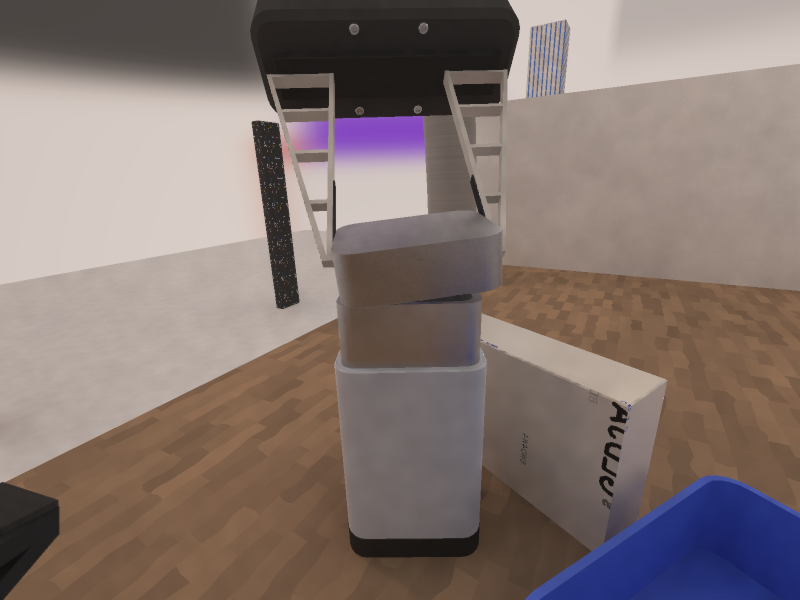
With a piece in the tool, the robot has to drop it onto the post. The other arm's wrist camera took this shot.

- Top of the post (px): (408, 287)
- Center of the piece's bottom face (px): (416, 276)
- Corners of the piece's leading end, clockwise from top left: (345, 268), (473, 251), (509, 288), (339, 312)
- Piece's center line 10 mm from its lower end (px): (413, 251)
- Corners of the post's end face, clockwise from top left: (349, 276), (467, 273), (485, 302), (333, 306)
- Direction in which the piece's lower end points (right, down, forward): [0.11, 0.91, 0.40]
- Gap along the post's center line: 0.0042 m
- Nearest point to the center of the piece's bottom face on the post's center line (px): (408, 277)
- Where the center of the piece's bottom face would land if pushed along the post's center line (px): (416, 287)
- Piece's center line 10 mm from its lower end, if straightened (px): (415, 250)

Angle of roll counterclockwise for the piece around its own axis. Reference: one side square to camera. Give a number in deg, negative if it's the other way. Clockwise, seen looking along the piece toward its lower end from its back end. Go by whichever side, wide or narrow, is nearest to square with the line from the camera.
+6

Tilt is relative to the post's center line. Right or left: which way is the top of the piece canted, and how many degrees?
Left, 4 degrees

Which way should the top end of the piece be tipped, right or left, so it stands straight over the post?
It should be tipped right.

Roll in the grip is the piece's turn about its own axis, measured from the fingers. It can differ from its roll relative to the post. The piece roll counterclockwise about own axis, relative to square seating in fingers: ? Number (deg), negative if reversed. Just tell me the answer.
0

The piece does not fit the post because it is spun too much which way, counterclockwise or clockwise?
counterclockwise

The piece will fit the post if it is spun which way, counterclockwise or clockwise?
clockwise

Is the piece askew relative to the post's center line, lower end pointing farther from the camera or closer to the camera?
Farther

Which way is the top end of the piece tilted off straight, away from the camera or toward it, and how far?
Toward the camera, 6 degrees
